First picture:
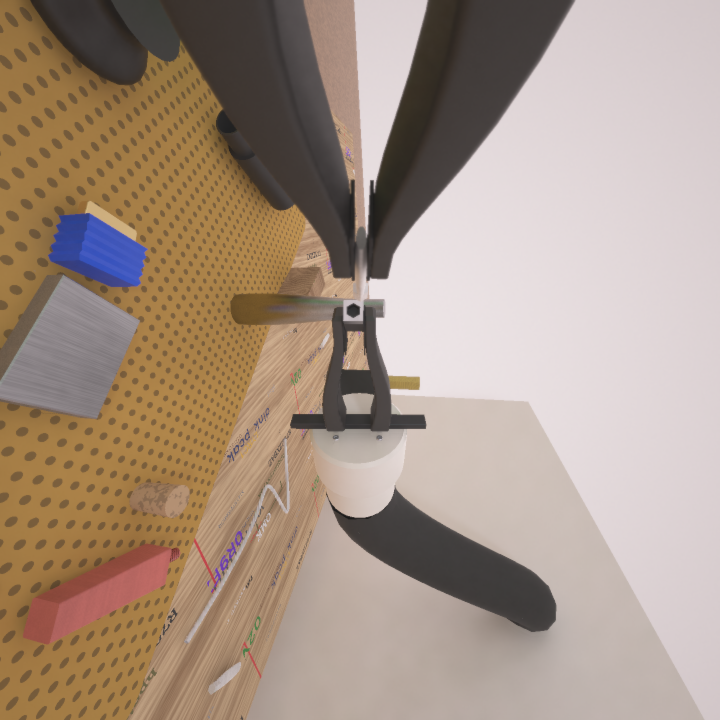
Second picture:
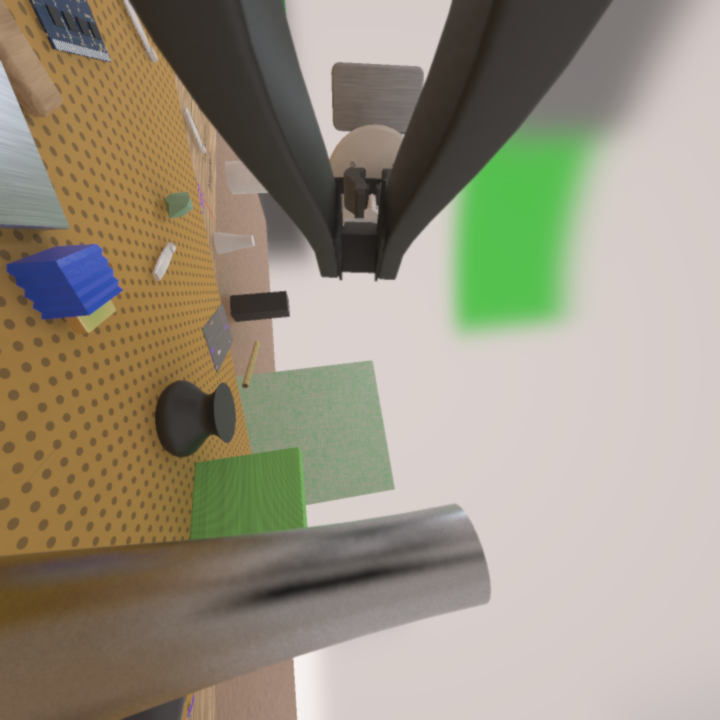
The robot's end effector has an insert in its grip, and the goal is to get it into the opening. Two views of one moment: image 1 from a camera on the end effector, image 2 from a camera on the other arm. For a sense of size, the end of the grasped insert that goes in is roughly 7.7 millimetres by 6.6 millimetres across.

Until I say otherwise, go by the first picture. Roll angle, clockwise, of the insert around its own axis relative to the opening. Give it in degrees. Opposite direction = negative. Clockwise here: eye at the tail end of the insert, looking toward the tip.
0
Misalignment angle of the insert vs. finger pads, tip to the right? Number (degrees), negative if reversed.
0
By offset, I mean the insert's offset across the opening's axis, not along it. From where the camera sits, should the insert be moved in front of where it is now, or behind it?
behind
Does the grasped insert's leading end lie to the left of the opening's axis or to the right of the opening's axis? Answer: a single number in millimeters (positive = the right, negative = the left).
4.4
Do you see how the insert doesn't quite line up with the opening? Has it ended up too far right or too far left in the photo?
It's ended up too far right.
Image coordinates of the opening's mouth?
[353, 310]
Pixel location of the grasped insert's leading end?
[360, 294]
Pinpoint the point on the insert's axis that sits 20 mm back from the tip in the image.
[360, 275]
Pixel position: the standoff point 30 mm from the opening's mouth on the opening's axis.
[350, 289]
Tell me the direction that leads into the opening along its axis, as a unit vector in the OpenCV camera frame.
[0.01, 0.14, 0.99]
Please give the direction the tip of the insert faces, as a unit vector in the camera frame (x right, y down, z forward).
[-0.02, 0.14, 0.99]
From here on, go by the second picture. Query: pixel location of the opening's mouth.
[360, 235]
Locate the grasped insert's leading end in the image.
[371, 218]
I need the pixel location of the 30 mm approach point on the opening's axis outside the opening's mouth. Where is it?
[361, 219]
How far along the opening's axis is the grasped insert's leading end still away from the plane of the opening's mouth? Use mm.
27.6 mm
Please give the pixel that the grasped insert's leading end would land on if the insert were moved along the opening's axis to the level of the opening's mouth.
[371, 232]
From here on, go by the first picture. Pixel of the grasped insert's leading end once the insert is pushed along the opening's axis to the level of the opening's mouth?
[361, 312]
